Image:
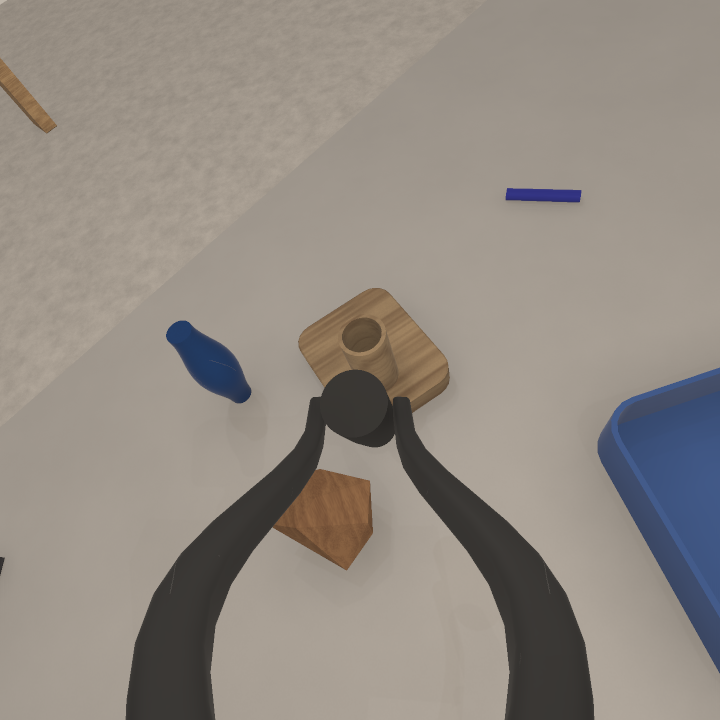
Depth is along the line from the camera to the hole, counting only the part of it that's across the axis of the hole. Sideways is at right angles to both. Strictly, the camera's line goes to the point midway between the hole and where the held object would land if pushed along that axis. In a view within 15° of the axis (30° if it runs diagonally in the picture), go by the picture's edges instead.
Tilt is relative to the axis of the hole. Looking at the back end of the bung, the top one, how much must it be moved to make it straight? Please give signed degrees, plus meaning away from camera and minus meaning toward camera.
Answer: +11°

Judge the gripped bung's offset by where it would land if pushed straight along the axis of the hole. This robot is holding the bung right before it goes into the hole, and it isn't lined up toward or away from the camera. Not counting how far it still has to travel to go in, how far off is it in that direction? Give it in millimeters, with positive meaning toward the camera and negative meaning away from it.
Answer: +58.0 mm

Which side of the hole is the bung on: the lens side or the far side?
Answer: the lens side

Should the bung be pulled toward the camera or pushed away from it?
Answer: pushed
